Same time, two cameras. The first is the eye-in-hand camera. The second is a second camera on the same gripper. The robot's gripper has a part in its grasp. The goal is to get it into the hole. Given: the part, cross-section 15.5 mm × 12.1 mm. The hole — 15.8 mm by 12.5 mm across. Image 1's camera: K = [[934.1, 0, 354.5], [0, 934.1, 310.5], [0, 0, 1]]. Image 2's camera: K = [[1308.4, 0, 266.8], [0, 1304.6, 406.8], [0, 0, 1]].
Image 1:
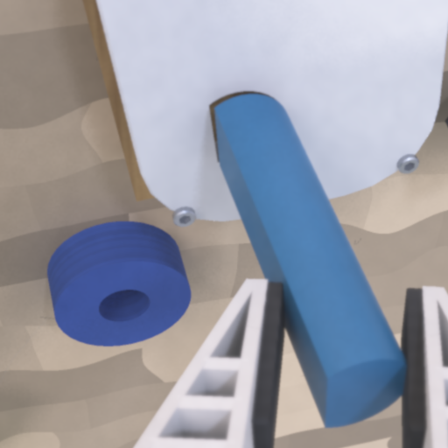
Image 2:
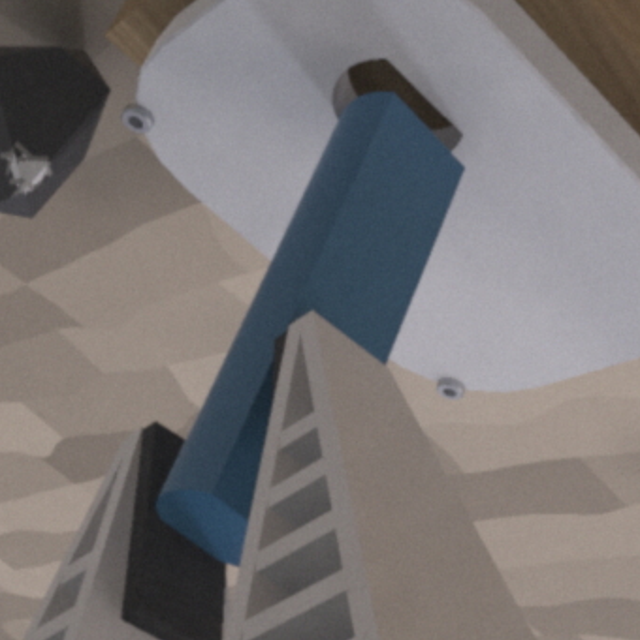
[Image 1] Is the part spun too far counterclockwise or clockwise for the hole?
Clockwise

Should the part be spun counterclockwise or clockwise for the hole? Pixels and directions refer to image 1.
Counterclockwise

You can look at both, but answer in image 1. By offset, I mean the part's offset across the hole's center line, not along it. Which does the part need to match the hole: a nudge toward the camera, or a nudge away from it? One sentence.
It needs a nudge away from the camera.

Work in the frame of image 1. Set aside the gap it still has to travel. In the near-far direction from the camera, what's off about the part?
It's too near the camera.

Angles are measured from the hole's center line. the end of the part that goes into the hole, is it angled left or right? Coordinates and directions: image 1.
left

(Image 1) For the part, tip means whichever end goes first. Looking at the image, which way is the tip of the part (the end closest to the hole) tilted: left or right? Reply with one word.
left

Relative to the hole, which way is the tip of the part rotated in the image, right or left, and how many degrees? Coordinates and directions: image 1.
Left, 2 degrees
